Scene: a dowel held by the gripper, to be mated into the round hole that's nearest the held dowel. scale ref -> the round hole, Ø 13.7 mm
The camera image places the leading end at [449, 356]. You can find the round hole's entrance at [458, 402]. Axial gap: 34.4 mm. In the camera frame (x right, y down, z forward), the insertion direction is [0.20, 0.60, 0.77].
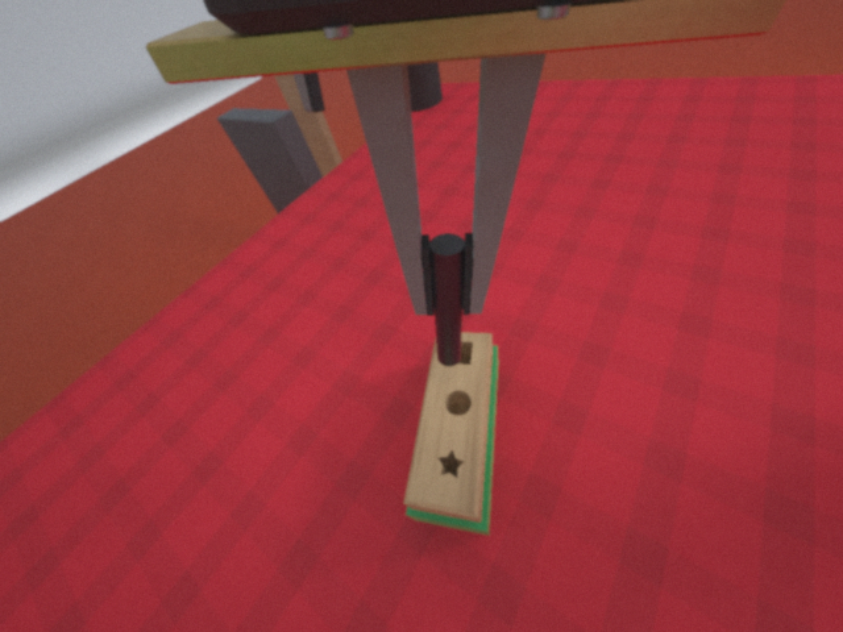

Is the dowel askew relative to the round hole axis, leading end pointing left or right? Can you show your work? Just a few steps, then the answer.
Leading end at [449, 356]
50 mm back along its center line: [447, 274]
If it were straight, that would be at [428, 279]
The difference has a component of 20.1 px right
At about 3.03 px/mm, that's 20.1 / 3.03 = 6.6 mm
Its tail end leans asin(6.6 / 50) = 8° that way, so its leading end points left
Answer: Left
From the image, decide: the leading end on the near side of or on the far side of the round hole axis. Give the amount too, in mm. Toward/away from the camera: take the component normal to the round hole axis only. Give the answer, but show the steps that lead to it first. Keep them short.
Leading end at [449, 356], round hole at [458, 402]
Gap along the axis ≈ 34.4 mm
Pushed straight in, it lands at [457, 389]
Its miss has a component of 13.0 px to the far side
Scale that way ≈ 1.79 px/mm
Offset = 13.0 / 1.79 = 7.3 mm
Answer: Far side, 7.3 mm
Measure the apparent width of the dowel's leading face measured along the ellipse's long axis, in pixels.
24 px
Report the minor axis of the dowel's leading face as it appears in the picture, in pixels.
20 px
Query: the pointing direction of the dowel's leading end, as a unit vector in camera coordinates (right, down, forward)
[0.08, 0.64, 0.76]
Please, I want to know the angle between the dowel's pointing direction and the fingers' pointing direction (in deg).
0 degrees
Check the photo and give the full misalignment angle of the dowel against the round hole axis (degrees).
8 degrees
